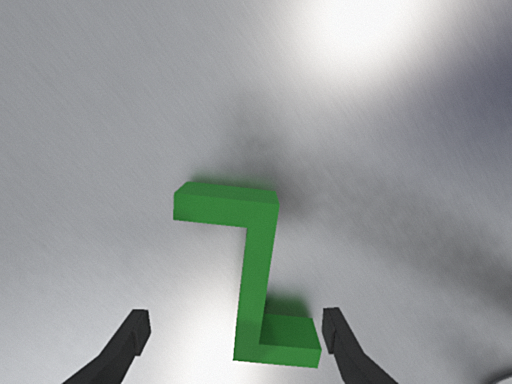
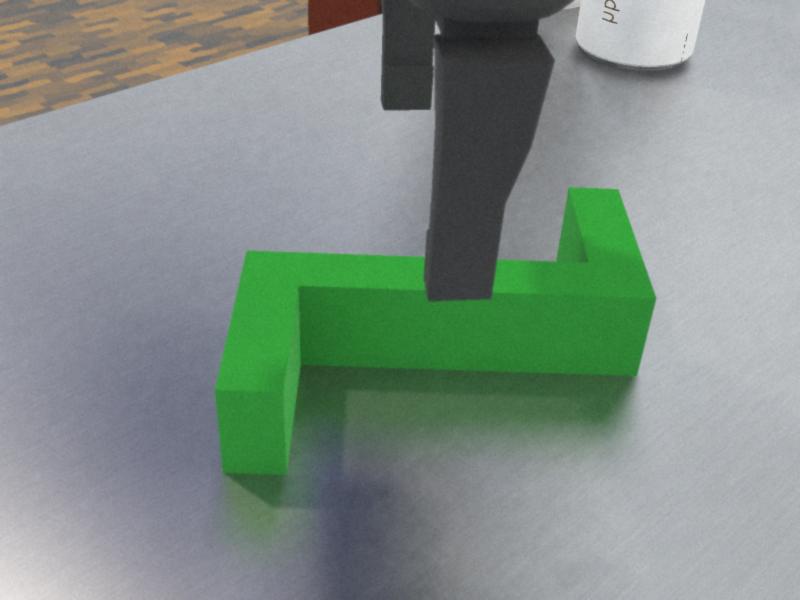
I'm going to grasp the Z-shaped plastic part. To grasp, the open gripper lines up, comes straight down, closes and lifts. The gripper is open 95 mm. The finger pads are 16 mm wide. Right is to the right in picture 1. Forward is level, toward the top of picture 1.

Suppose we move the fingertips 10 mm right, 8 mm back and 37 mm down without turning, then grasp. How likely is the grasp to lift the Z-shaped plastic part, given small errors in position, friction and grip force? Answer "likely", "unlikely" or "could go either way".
unlikely

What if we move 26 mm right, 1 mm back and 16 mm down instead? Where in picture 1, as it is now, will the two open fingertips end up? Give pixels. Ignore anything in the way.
(203, 302) and (357, 300)

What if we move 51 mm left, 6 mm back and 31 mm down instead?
(93, 294) and (234, 293)

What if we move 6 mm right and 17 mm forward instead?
(158, 294) and (336, 293)
